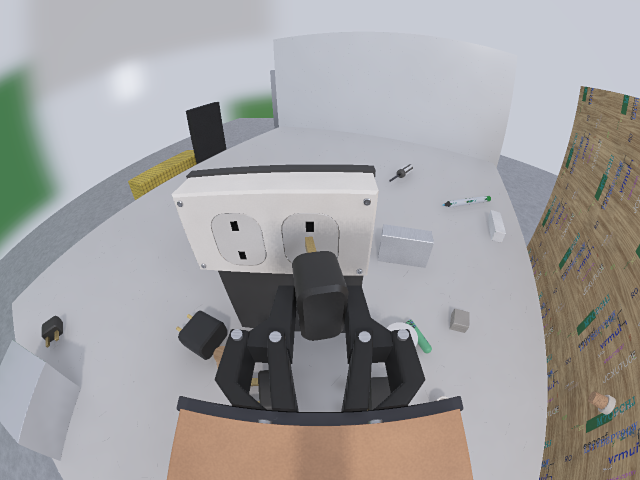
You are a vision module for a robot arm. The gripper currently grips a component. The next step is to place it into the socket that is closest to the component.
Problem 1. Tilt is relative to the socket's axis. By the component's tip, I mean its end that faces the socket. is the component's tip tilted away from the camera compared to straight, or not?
yes
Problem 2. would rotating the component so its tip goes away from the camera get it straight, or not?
no
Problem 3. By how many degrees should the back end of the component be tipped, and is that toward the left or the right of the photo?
13°, toward the left.
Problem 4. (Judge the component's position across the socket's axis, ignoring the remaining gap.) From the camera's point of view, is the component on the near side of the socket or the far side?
The far side.
